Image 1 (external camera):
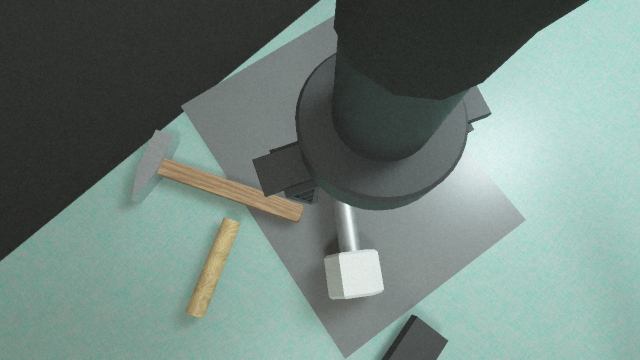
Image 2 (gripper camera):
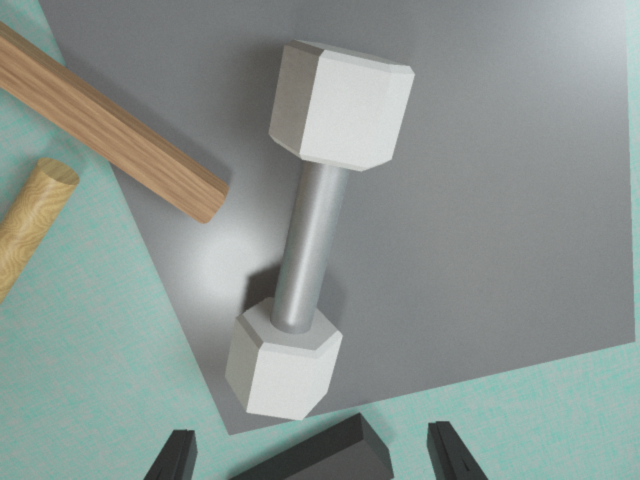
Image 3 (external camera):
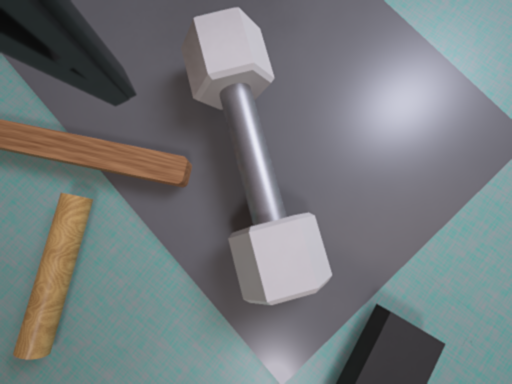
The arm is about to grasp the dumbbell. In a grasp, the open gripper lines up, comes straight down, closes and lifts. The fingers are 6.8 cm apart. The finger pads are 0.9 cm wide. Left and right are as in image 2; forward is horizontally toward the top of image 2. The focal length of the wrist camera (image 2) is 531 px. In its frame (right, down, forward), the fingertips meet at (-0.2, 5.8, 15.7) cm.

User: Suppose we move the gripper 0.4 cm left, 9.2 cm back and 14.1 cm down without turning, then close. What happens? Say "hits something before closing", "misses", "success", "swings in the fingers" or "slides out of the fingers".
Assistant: hits something before closing

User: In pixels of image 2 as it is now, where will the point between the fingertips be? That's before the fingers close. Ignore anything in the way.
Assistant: (302, 383)

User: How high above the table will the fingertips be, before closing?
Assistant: 2.4 cm
